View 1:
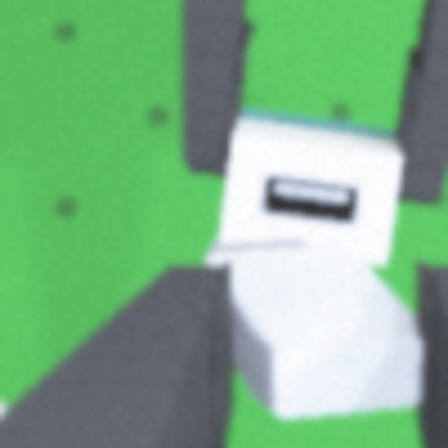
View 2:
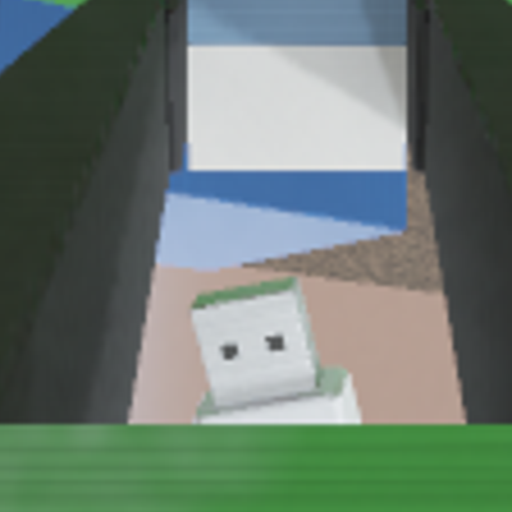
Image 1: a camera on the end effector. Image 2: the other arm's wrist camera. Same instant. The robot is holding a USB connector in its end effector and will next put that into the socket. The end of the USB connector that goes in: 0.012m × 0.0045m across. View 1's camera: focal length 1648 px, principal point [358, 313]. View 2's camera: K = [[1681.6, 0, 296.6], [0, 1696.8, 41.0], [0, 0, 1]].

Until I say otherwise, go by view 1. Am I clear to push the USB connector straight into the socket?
No. Swing the USB connector's tail end 13.7 degrees left and 2.2 degrees up in the image, pivoting on its tip. Twist it 8.1 degrees clockwise, as seen from its tail end. Move the USB connector 6.6 mm right and 3.6 mm up in the image. Then slide it straight in.
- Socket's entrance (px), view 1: [310, 200]
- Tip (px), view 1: [257, 256]
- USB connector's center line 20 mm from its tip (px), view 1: [292, 302]
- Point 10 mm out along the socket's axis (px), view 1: [310, 215]
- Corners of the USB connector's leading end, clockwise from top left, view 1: [209, 241], [304, 236], [304, 270], [210, 276]
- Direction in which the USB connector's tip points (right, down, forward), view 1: [-0.26, -0.30, 0.92]
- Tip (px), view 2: [243, 291]
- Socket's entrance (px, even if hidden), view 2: [297, 152]
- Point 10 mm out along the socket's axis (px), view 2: [297, 243]
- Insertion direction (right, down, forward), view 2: [0.00, -0.98, -0.19]
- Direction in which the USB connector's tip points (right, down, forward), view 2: [-0.24, -0.95, -0.19]
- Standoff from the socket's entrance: 17.1 mm
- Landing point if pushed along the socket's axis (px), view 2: [242, 141]
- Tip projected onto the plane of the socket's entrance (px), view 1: [262, 226]

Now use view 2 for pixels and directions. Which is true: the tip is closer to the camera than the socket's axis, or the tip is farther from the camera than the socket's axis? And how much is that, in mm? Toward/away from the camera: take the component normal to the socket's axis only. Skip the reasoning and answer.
4.6 mm farther

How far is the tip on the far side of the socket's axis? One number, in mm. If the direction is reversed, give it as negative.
4.6

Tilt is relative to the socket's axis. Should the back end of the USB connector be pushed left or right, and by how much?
Left, 13.8°

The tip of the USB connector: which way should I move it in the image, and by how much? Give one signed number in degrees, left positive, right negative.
-13.8°
